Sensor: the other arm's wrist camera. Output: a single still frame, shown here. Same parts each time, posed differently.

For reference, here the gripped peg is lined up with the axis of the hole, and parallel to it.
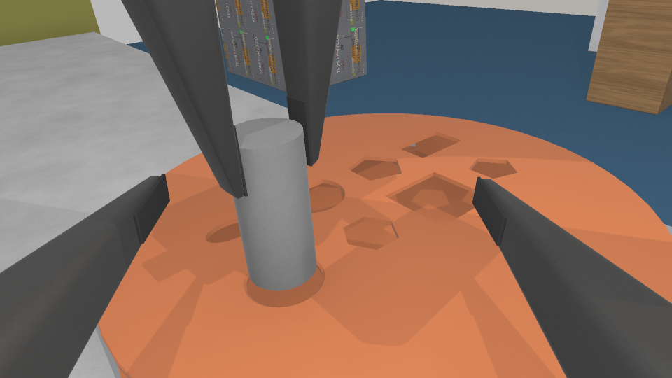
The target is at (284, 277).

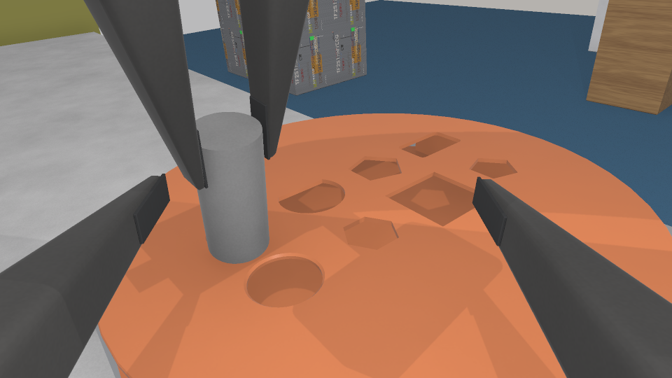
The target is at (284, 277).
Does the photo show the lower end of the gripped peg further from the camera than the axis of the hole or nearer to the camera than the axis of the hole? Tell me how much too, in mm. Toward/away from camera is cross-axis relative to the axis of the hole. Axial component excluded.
25 mm further
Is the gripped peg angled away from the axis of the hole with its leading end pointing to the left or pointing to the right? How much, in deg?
4° left
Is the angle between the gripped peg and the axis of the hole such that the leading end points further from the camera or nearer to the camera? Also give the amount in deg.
10° further

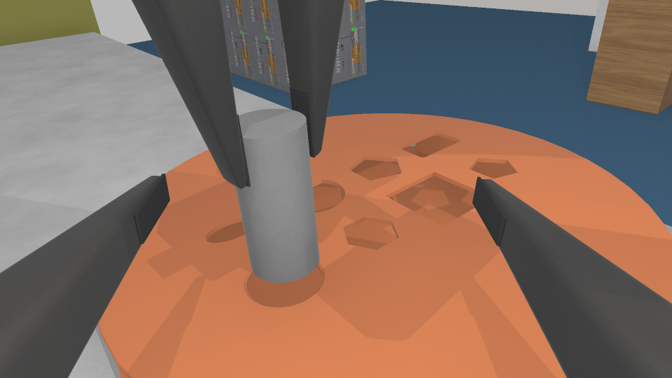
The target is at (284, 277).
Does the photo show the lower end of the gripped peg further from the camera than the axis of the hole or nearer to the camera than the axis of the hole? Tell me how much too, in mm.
0 mm
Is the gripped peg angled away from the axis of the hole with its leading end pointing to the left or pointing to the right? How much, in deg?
0°
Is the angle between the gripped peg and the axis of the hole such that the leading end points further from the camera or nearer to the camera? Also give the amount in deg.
0°

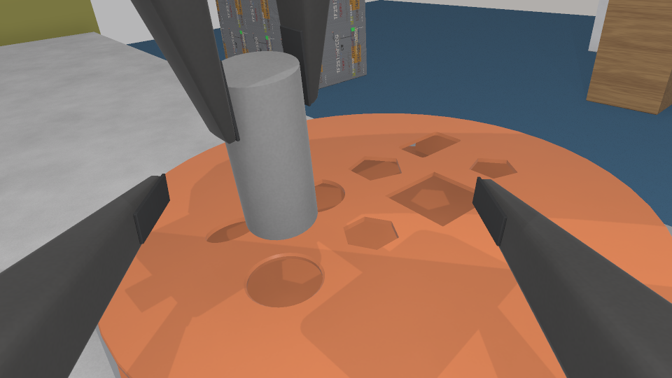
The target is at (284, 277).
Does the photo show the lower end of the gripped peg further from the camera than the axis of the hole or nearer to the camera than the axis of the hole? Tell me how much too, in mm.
1 mm further
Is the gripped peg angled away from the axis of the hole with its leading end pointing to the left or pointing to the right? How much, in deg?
2° right
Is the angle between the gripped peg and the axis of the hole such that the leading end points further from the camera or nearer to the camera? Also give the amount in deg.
8° further

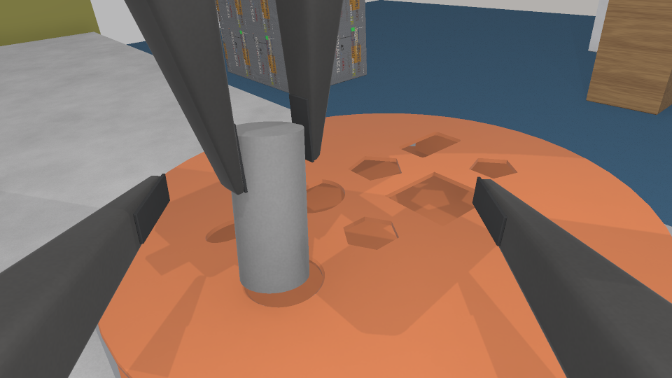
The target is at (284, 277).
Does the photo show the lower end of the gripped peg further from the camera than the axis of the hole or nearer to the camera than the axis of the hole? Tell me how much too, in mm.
3 mm nearer
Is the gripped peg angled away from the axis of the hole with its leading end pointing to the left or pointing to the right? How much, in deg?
5° left
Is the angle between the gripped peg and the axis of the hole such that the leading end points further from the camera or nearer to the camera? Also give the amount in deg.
10° nearer
